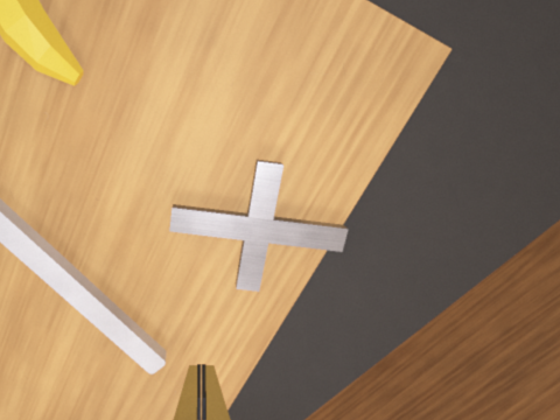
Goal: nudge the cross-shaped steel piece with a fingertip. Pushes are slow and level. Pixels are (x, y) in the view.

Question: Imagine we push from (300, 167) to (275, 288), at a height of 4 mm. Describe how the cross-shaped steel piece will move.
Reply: It slides, and turns clockwise by about 50° (seen from above).

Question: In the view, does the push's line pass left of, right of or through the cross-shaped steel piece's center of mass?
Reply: Right of it

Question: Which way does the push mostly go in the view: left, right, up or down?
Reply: down
